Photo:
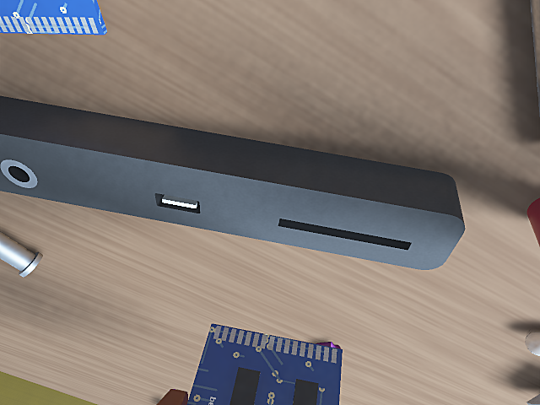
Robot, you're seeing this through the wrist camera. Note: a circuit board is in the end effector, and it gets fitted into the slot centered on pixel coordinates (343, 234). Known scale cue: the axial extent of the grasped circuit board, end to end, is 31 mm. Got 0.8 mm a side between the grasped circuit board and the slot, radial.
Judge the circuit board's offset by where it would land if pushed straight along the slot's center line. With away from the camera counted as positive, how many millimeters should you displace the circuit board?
-15 mm
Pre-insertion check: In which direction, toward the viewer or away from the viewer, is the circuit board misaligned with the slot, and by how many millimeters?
Away from the viewer, 15 mm
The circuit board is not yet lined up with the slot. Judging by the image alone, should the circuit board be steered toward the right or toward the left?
Toward the right
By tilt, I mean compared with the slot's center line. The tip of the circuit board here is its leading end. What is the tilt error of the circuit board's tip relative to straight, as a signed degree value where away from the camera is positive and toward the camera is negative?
-2°
